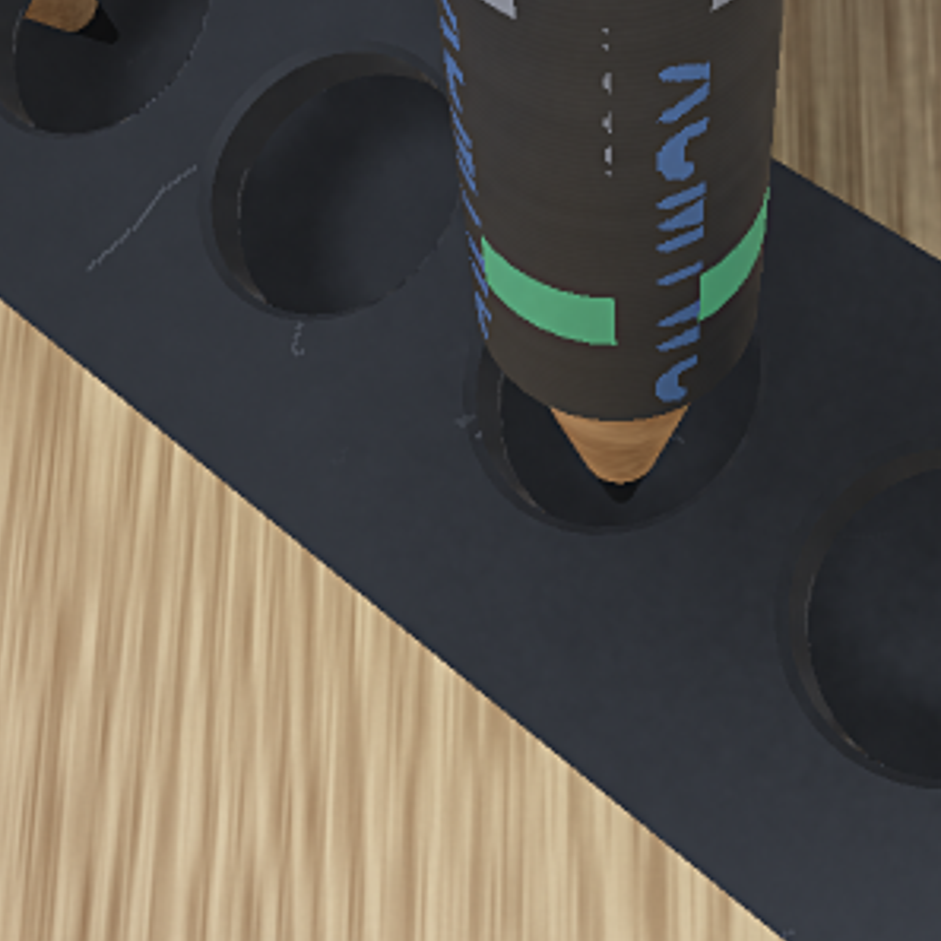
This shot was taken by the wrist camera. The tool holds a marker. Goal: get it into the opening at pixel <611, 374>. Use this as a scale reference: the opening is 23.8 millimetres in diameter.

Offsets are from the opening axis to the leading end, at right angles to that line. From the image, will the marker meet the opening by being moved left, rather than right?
Yes

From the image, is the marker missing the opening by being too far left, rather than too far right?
No

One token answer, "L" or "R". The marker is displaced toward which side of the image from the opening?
R

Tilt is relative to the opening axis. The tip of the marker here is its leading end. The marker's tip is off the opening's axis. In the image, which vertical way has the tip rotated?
Down

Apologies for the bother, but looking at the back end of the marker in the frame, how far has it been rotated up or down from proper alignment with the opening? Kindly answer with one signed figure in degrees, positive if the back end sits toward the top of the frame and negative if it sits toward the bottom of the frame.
+9°

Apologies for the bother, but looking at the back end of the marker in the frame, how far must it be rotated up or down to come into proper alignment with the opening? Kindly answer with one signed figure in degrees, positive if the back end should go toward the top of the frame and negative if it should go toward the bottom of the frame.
-9°

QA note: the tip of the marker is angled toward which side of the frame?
Left

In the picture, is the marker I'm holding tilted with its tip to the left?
Yes

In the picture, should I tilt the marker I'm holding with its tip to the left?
No

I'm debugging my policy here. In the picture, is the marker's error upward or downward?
Downward
